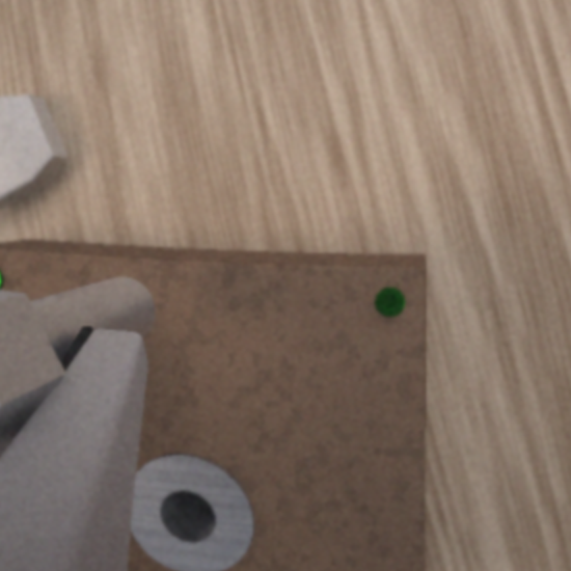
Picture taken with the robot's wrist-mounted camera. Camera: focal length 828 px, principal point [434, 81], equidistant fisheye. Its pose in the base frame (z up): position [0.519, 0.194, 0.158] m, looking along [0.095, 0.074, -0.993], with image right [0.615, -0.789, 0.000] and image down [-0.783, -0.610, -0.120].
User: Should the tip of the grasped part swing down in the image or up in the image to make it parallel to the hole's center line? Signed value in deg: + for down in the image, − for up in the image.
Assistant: 0
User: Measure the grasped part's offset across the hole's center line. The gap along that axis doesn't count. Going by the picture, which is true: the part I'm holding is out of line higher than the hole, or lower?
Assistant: higher
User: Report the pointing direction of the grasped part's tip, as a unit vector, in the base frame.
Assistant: [0.00, 0.00, -1.00]
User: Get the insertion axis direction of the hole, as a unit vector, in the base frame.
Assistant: [0.00, 0.00, -1.00]
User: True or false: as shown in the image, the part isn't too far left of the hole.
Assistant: False
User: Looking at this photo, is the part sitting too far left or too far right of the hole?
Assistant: It's sitting too far left.
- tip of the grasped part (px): [124, 309]
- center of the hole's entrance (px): [187, 516]
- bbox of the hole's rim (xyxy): [160, 490, 216, 542]
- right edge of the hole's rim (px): [216, 519]
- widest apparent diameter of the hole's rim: 59 px
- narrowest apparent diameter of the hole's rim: 49 px
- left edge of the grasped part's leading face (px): [94, 307]
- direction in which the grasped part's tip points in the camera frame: [0.00, 0.12, 0.99]
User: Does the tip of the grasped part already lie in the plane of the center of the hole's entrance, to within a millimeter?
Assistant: no
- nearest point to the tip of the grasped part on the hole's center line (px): [159, 554]
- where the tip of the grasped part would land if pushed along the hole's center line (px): [159, 296]
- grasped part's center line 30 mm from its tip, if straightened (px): [31, 346]
